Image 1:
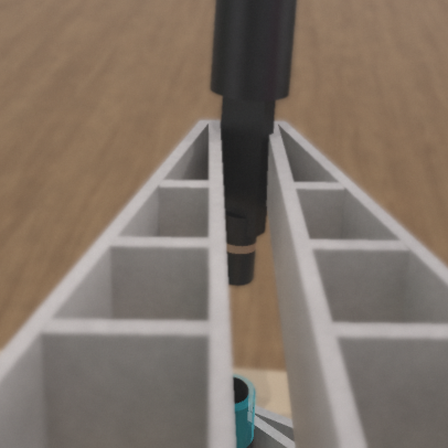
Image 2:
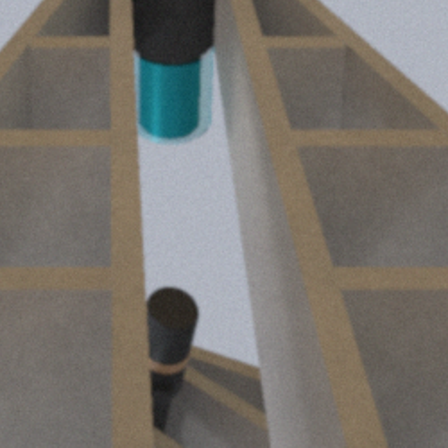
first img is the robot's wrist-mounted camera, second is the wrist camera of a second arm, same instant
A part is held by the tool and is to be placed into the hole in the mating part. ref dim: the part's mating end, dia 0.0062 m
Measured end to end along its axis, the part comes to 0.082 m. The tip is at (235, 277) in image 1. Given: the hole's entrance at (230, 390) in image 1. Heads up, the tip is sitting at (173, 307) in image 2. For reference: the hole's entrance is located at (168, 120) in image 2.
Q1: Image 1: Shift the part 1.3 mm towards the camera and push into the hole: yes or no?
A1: No. That move goes the wrong way. Tilt the part's rear end 2° left and 9° towards the camera, pivoting on its tip. Move the part 1.3 mm away from the camera. Then slide it straight in.
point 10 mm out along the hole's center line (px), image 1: (232, 345)
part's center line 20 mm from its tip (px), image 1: (244, 163)
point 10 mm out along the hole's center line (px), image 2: (167, 195)
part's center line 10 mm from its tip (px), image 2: (158, 367)
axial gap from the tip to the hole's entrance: 25.1 mm
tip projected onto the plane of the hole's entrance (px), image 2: (177, 125)
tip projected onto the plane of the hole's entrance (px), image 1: (231, 395)
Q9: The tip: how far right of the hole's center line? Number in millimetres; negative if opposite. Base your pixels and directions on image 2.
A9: 0.9
